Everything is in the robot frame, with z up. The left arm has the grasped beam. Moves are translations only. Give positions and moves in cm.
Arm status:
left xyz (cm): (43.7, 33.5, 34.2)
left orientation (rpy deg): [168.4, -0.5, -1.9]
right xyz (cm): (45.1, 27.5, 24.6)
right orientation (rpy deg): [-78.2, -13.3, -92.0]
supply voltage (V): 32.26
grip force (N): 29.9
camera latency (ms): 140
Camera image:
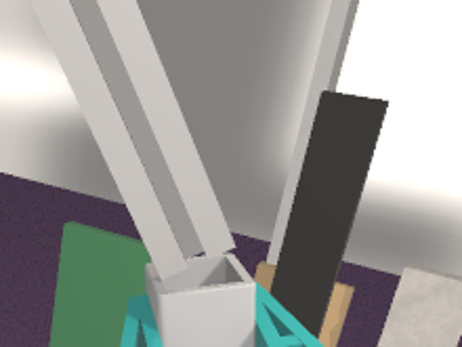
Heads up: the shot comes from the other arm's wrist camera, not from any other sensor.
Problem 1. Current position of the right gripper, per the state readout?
(45.1, 27.5, 24.6)
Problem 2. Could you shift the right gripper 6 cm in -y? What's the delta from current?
(0.0, -6.0, 0.0)
